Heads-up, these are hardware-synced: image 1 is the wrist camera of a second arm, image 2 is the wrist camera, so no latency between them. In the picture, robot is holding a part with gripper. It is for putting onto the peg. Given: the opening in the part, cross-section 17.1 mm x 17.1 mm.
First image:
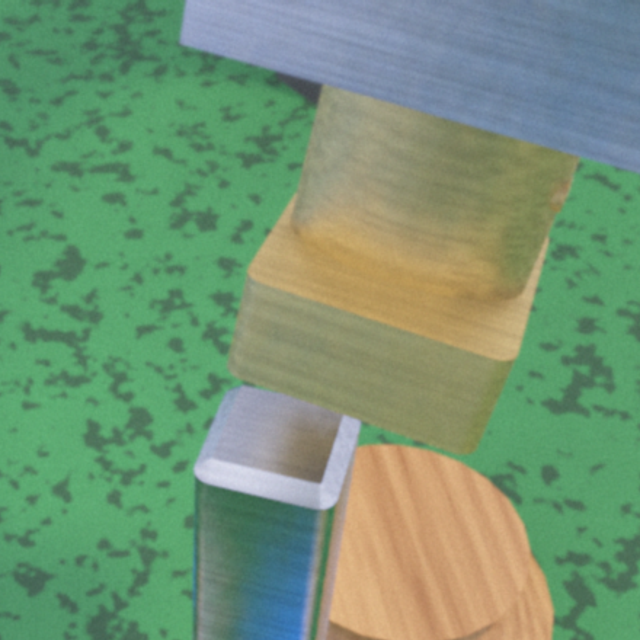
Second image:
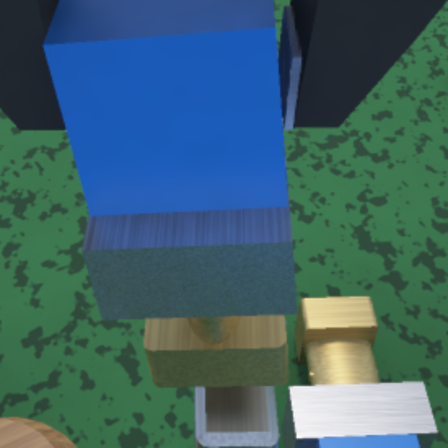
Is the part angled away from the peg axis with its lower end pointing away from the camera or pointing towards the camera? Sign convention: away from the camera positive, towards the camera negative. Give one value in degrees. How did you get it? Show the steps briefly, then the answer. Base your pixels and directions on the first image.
If it were straight, the part would be seen about 49° from end-on
It's seen about 55° from end-on
Its back end leans 55 - 49 = 6° away from the camera, so its lower end points towards the camera
Answer: -6
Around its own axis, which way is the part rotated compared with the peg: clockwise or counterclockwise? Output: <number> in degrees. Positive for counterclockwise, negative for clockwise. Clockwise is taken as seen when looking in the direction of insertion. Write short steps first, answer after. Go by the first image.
Across its lower end, its midline runs from (259, 309) to (494, 387)
Matched to the peg, that would run from (257, 312) to (495, 383)
So it's rolled about 3° clockwise
Answer: -3
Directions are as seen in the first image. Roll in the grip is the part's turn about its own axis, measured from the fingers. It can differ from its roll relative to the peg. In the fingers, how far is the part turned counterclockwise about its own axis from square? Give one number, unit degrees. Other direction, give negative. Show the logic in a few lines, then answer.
Across its lower end, its midline runs from (259, 309) to (494, 387)
Square in the fingers, that would run from (257, 313) to (495, 382)
So it's rolled about 4° clockwise
Answer: -4
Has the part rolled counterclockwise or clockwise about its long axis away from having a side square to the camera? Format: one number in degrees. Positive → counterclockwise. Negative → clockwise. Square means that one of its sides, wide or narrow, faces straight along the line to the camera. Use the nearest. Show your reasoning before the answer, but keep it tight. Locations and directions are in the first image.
Across its lower end, its midline runs from (259, 309) to (494, 387)
Square to the camera, that would run from (257, 312) to (495, 383)
So it's rolled about 3° clockwise
Answer: -3
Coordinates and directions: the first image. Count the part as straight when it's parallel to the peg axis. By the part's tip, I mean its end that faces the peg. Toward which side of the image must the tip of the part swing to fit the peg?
Right
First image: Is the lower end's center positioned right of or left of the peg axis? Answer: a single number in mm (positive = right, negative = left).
9.2
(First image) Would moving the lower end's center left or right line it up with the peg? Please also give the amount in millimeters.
Left, 9.2 mm
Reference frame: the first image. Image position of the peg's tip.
(279, 432)
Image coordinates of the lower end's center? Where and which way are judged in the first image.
(374, 347)
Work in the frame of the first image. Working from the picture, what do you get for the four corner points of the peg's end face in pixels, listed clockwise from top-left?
(241, 385), (346, 407), (321, 484), (211, 459)
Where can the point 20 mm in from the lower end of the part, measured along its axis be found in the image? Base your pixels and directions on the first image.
(427, 184)
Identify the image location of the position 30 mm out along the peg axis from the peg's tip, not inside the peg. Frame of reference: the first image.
(298, 221)
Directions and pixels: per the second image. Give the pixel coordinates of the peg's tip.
(236, 400)
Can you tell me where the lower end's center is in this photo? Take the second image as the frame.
(221, 328)
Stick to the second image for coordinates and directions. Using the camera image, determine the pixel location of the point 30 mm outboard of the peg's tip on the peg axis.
(243, 324)
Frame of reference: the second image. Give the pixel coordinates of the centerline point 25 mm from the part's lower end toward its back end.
(208, 245)
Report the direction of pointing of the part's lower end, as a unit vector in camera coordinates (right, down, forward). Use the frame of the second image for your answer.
[0.13, 0.82, 0.56]
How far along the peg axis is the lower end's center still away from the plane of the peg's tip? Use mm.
13.1 mm
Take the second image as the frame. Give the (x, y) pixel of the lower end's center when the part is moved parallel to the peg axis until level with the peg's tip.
(219, 359)
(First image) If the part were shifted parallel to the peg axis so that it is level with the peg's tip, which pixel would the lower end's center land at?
(360, 431)
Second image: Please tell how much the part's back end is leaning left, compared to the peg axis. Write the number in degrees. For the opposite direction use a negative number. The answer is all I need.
8
